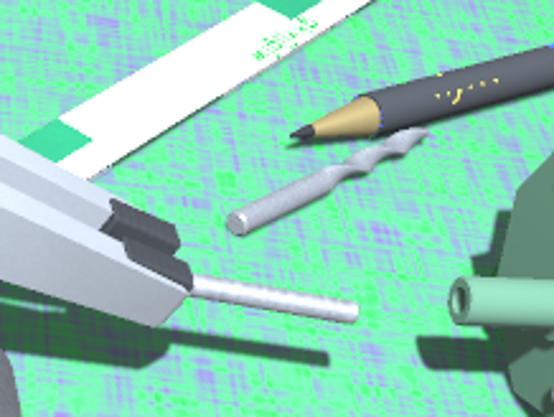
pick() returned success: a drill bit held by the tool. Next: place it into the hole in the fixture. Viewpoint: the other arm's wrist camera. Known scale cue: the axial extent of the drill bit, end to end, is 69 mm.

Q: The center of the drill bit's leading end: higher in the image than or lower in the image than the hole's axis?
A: Lower
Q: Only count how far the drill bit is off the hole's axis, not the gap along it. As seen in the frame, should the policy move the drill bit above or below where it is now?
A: Above
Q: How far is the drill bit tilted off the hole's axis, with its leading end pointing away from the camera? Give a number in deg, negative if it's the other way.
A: -4
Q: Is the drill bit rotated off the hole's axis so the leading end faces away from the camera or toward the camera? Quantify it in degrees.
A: Toward, 4°
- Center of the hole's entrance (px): (459, 300)
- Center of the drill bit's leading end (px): (355, 313)
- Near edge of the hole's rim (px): (466, 300)
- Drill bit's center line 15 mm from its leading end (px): (274, 299)
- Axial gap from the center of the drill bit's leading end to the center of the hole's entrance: 19.4 mm
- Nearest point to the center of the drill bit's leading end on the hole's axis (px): (356, 296)
